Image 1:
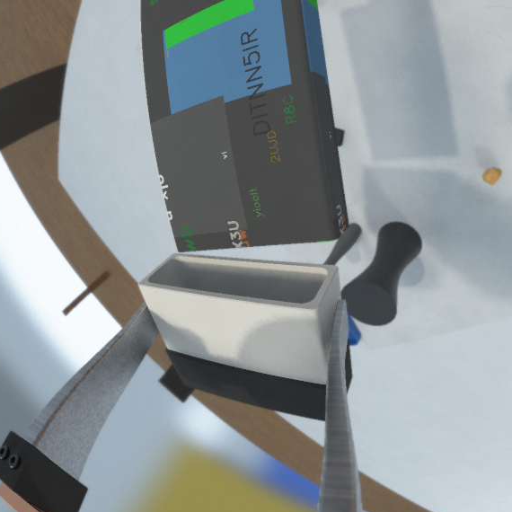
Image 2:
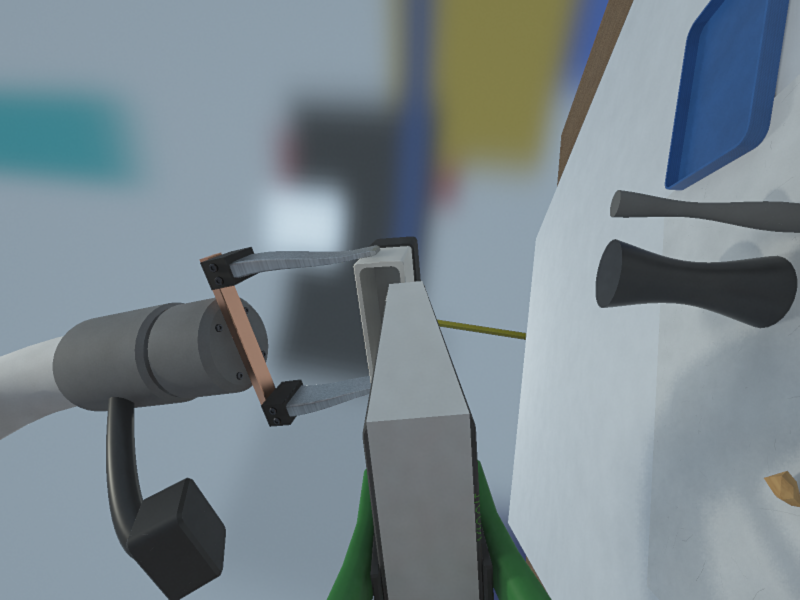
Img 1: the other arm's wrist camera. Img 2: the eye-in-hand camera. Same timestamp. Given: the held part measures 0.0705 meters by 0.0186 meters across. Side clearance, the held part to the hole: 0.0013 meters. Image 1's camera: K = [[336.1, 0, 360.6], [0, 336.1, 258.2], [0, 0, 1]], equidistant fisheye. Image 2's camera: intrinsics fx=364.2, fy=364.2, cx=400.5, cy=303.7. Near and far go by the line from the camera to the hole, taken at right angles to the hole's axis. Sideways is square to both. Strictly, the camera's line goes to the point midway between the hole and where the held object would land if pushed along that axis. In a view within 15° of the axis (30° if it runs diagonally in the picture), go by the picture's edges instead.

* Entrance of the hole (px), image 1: [228, 275]
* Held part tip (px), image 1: [255, 239]
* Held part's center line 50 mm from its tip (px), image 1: [231, 108]
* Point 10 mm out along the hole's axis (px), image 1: [221, 251]
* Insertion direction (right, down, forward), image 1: [0.04, 0.87, 0.50]
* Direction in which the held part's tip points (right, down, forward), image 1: [0.13, 0.93, 0.34]
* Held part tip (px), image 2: [411, 348]
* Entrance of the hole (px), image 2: [386, 331]
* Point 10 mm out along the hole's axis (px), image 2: [383, 340]
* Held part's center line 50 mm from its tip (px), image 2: [415, 393]
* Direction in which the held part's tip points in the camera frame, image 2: [0.00, -0.23, 0.97]
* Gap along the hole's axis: 8.0 mm
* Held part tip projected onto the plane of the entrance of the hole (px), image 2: [413, 341]
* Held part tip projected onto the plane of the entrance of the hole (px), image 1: [259, 257]
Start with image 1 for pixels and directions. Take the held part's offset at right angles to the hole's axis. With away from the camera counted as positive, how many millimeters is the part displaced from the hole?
7.5 mm
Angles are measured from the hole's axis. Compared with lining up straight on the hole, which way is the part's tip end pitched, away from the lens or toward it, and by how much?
Toward the lens, 11.0°
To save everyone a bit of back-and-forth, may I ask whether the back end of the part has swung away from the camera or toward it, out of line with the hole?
Away
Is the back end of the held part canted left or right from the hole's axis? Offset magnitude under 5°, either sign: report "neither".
neither
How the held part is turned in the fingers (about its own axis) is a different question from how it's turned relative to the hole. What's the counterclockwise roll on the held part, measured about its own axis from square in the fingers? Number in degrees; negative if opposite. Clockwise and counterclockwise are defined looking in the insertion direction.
0.0
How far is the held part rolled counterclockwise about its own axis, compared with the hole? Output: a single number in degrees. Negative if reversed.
0.0
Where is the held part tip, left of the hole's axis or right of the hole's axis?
Right
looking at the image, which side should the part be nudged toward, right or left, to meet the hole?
left
